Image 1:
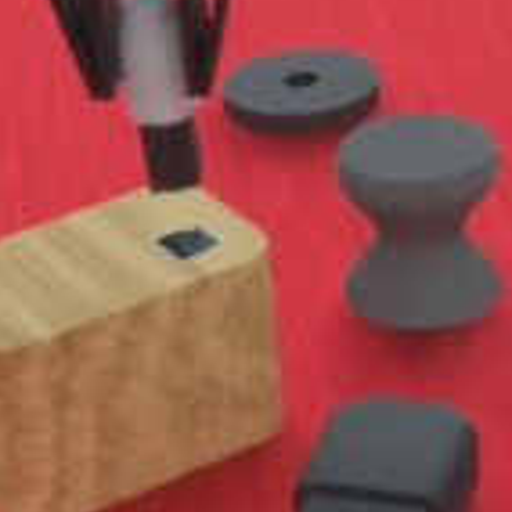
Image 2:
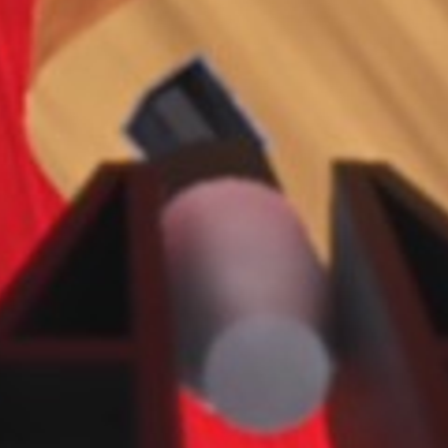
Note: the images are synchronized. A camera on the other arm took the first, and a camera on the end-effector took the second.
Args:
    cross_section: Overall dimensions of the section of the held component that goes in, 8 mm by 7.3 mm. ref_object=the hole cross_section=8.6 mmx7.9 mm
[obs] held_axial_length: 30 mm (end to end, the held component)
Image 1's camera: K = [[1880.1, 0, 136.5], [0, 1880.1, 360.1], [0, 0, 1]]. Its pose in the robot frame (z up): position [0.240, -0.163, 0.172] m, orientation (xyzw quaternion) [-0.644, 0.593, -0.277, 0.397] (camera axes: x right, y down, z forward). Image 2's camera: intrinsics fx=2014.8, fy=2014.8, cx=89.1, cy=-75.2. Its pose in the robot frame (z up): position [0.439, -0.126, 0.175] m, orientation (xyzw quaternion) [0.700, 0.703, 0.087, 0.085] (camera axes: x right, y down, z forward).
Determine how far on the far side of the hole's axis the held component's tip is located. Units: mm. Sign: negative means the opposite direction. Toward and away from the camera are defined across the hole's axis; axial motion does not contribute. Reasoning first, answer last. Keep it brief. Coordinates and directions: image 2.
Image 2: tip at (206, 192), hole at (189, 130)
Image 1: tip at (177, 179), hole at (188, 242)
Let g be the gap along the axis, d the offset away from image 2's camera, and s the offset to the right in image 2
s ≈ 0.5 mm
In image 2 it looks 4.5 mm out along the axis: 0.34 g + 0.94 d = 4.5
In image 1 it looks 9.6 mm out along the axis: 0.88 g + 0.48 d + 0.01 s = 9.6
Solving: g = 10.3 mm, d = 1.1 mm
Answer: +1.1
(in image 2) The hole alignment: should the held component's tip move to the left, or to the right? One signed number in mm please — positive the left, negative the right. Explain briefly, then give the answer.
Tip at (206, 192), hole at (189, 130)
Gap along the axis ≈ 10.4 mm
Pushed straight in, it lands at (198, 141)
Its miss has a component of 7.0 px to the right
Scale that way ≈ 13.39 px/mm
Offset = 7.0 / 13.39 = 0.5 mm
Answer: +0.5
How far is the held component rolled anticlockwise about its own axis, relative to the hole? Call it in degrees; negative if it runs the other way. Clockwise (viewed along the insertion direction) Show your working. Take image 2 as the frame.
Across its tip, its midline runs from (154, 193) to (259, 191)
Matched to the hole, that would run from (165, 223) to (249, 161)
So it's rolled about 37° clockwise
Answer: -37
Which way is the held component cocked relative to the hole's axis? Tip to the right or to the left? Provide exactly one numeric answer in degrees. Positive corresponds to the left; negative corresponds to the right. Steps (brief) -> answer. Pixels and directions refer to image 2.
Tip at (206, 192)
20 mm back along its center line: (243, 304)
If it were straight, that would be at (226, 315)
The difference has a component of 18.4 px to the right
At about 16.65 px/mm, that's 18.4 / 16.65 = 1.1 mm
Its tail end leans asin(1.1 / 20) = 3° that way, so its tip points to the left
Answer: +3
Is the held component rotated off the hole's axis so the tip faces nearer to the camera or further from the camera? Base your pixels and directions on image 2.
Further
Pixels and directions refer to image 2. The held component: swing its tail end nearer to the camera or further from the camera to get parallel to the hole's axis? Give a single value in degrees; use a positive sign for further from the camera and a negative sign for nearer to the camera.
+2
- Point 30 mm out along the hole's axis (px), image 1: (167, 62)
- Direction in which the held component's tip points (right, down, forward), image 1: [0.17, 0.82, 0.55]
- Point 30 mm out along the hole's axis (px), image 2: (215, 299)
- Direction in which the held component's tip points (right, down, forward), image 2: [-0.05, -0.21, 0.98]
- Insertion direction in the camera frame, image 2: [0.00, -0.24, 0.97]
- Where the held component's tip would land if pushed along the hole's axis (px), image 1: (184, 240)
